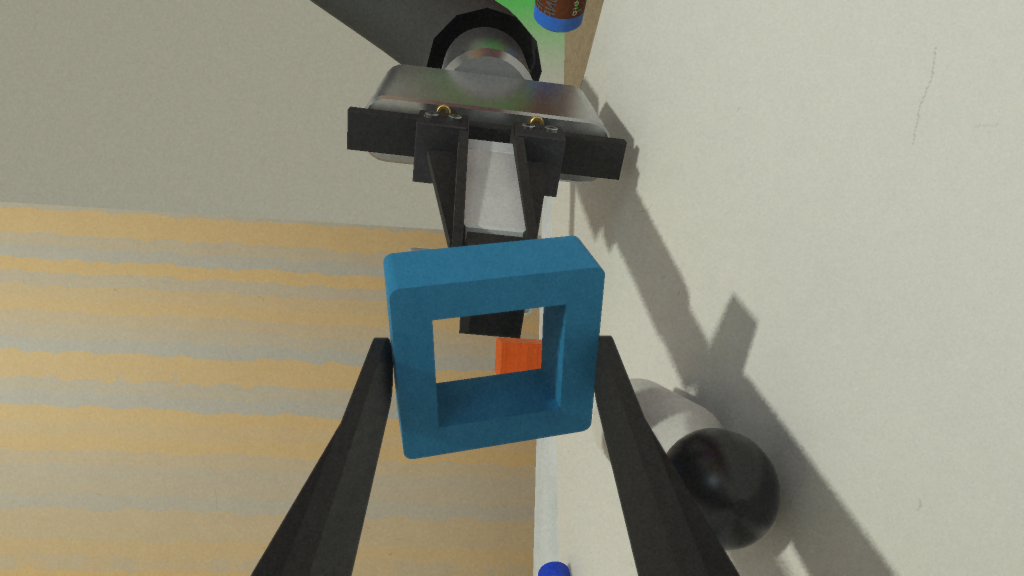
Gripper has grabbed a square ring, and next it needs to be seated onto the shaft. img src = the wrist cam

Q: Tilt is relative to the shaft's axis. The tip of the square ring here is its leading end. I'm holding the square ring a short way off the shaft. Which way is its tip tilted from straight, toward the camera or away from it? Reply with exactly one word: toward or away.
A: toward
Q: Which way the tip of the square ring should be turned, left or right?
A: It should be turned to the right.
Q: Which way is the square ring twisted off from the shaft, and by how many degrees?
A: Counterclockwise, 7°
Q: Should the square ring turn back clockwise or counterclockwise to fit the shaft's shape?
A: clockwise
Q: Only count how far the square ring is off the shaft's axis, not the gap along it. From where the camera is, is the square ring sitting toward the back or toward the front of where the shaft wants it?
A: back
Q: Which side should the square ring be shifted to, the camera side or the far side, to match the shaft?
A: The camera side, 0.8 mm.
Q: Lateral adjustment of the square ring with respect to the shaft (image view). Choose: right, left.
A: Right
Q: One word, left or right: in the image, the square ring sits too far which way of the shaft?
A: left
